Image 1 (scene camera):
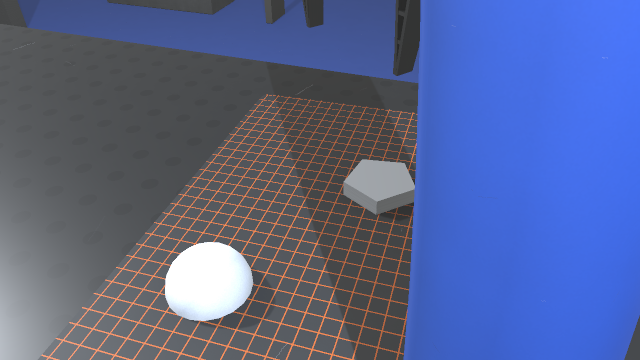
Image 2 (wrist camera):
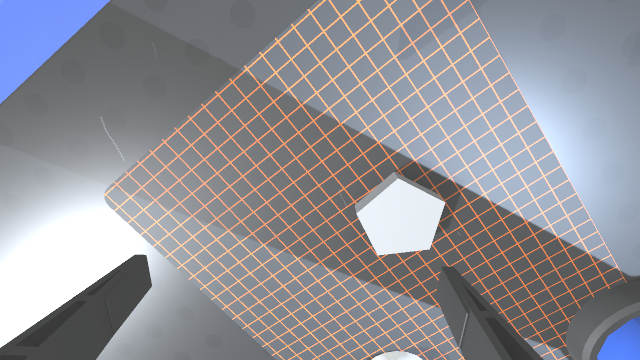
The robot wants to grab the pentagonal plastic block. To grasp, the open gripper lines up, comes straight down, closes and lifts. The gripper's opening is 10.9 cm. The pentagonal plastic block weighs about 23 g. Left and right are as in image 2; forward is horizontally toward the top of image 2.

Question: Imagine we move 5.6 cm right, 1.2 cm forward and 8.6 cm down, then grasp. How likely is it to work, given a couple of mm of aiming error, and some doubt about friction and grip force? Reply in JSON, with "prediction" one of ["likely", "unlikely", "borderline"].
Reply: {"prediction": "unlikely"}
